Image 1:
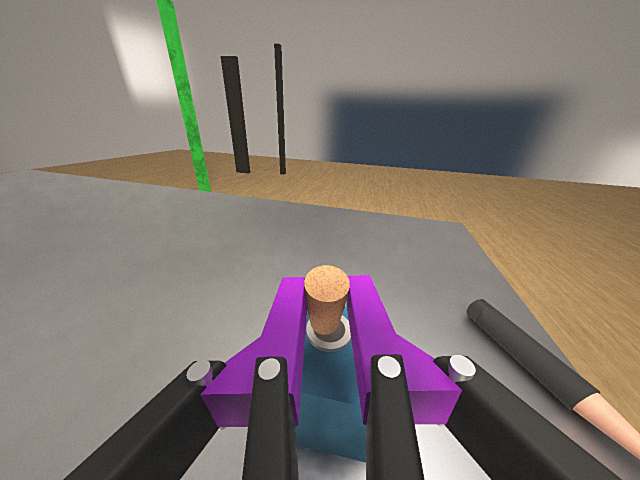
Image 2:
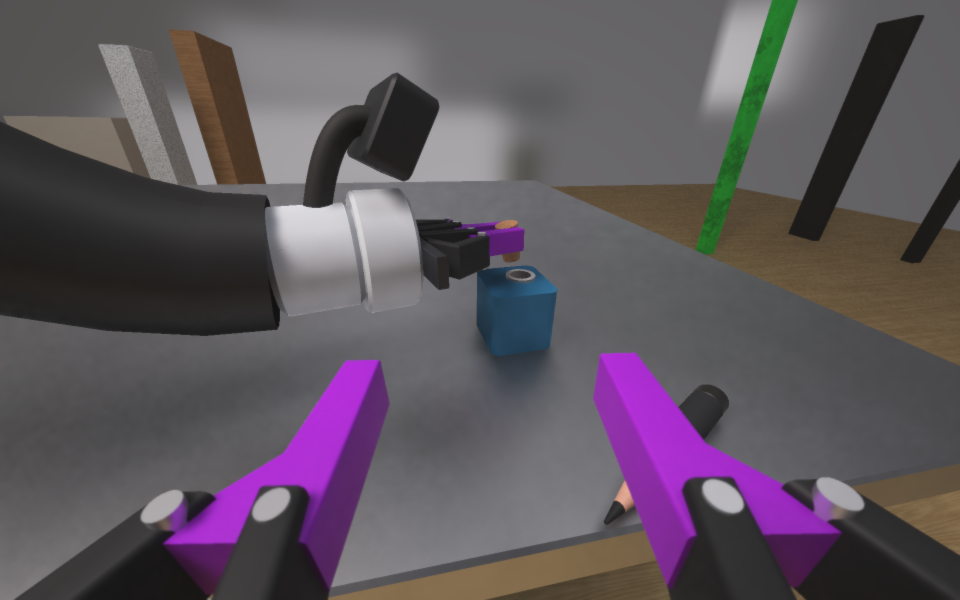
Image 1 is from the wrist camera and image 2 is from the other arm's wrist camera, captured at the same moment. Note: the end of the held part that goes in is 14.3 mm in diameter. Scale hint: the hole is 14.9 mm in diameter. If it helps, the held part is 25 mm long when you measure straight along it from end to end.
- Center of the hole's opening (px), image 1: (329, 328)
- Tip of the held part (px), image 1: (324, 320)
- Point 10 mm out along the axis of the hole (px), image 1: (330, 312)
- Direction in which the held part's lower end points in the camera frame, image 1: [-0.02, 0.75, 0.66]
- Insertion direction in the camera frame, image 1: [-0.04, 0.88, 0.48]
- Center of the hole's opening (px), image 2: (520, 274)
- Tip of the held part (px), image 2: (511, 258)
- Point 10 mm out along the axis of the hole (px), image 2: (521, 261)
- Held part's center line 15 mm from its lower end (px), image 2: (508, 238)
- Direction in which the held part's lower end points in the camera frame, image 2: [0.19, 0.84, 0.51]
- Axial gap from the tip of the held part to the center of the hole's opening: 12.1 mm
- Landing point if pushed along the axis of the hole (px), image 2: (510, 274)
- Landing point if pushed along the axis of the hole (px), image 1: (323, 340)
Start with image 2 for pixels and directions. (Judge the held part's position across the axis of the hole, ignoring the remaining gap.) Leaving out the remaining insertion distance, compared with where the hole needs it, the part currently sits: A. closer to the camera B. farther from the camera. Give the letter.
A
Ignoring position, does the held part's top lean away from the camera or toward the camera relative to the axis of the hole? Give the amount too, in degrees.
6° toward
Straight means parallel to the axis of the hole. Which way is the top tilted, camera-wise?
Toward the camera.
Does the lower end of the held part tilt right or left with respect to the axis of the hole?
Right
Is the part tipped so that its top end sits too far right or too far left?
left
